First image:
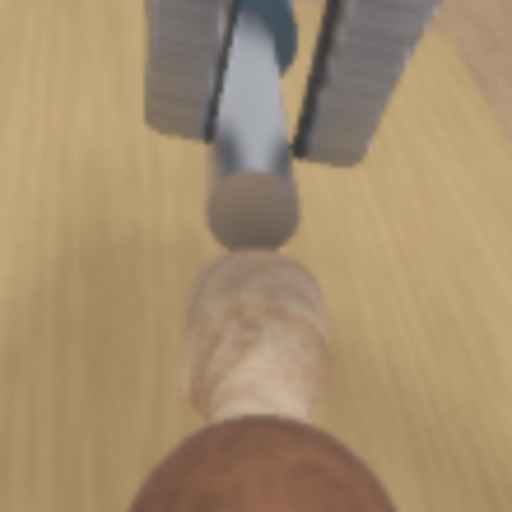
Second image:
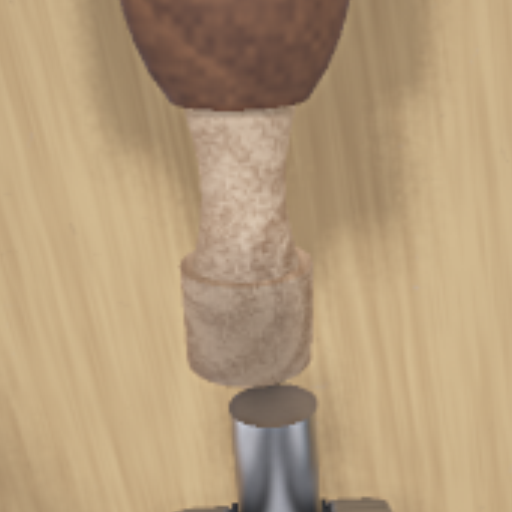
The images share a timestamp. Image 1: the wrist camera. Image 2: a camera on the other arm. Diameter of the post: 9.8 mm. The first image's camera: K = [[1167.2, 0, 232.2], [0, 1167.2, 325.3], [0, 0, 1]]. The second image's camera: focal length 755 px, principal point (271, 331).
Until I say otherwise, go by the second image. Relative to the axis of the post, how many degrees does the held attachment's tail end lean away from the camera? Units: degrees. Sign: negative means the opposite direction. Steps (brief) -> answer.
If it were straight, the held attachment would be seen about 64° from end-on
It's seen about 62° from end-on
Its tail end leans 64 - 62 = 2° toward the camera, so its leading end points away from the camera
=> -2
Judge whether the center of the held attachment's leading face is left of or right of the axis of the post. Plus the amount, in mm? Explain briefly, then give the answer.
Leading end at (249, 357), post at (273, 404)
Gap along the axis ≈ 0.5 mm
Pushed straight on, it lands at (250, 361)
Its miss has a component of 19.8 px left
Scale that way ≈ 8.65 px/mm
Offset = 19.8 / 8.65 = 2.3 mm
=> left, 2.3 mm
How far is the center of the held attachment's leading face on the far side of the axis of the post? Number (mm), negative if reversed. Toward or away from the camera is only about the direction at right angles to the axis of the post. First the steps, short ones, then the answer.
The second image: leading end at (249, 357), post at (273, 404)
The first image: leading end at (254, 310), post at (253, 214)
Let g be the gap along the axis, d the offset away from the second image's camera, and s the offset to the right in the second image
s ≈ -2.3 mm
In the second image it looks 5.9 mm out along the axis: 0.87 g + 0.49 d + 0.01 s = 5.9
In the first image it looks 10.3 mm out along the axis: 0.45 g + 0.86 d - 0.24 s = 10.3
Solving: g = 0.6 mm, d = 11.0 mm
=> 11.0
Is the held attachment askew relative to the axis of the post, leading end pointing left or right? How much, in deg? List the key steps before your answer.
Leading end at (249, 357)
30 mm back along its center line: (239, 104)
If it were straight, that would be at (231, 103)
The difference has a component of 8.6 px right
At about 9.5 px/mm, that's 8.6 / 9.5 = 0.9 mm
Its tail end leans asin(0.9 / 30) = 2° that way, so its leading end points left
=> left, 2 degrees
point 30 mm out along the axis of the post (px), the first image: (267, 381)
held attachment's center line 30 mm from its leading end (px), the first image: (259, 480)
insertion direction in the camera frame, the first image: [-0.02, -0.53, 0.85]
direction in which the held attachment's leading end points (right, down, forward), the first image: [0.00, -0.49, 0.87]
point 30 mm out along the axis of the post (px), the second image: (255, 122)
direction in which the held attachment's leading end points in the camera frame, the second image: [0.02, 0.90, 0.44]
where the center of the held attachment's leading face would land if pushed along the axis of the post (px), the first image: (253, 308)
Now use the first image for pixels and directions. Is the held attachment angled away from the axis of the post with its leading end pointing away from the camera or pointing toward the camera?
away
